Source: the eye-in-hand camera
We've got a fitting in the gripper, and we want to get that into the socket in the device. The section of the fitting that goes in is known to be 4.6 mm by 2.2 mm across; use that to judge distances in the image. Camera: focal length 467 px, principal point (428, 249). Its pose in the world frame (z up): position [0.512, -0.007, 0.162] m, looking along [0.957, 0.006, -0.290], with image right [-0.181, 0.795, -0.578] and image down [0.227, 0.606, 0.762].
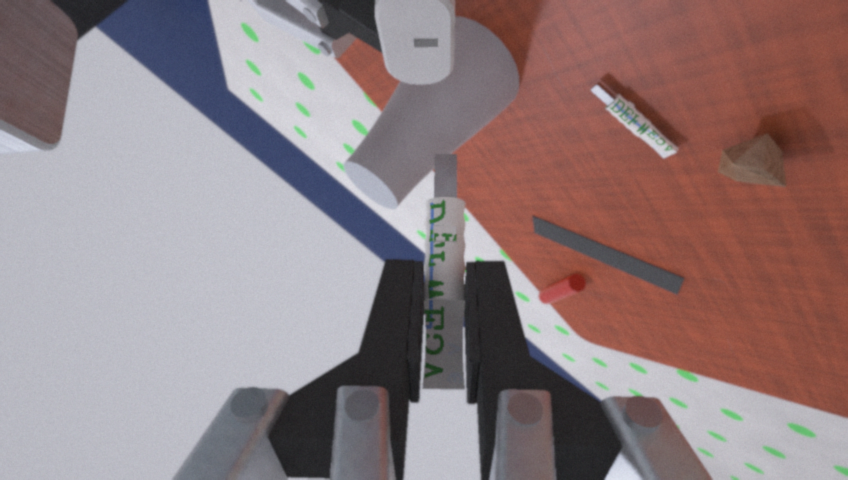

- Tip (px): (445, 156)
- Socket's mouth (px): (425, 42)
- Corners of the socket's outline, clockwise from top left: (413, 38), (438, 38), (438, 47), (414, 47)
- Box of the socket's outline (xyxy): [413, 38, 438, 47]
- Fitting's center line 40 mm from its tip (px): (443, 352)
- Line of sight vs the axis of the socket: 53°
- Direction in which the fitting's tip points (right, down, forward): [0.02, -0.97, 0.23]
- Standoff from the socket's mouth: 25.3 mm
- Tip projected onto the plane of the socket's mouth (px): (446, 50)
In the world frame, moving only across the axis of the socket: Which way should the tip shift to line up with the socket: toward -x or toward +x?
-x
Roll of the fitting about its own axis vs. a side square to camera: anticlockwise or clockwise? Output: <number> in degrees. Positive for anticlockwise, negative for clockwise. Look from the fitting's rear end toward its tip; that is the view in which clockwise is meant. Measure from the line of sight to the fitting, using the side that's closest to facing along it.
-1
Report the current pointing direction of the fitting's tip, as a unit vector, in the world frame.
[0.00, -0.57, -0.82]
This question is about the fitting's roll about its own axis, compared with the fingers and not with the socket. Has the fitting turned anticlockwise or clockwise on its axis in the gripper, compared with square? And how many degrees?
Clockwise, 1°
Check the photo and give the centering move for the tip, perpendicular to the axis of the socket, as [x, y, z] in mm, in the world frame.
[-1.4, -4.0, 2.8]
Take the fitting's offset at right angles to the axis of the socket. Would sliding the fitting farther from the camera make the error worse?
Yes
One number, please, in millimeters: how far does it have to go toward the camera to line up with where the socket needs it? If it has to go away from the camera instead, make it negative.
+2.3 mm
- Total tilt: 0°
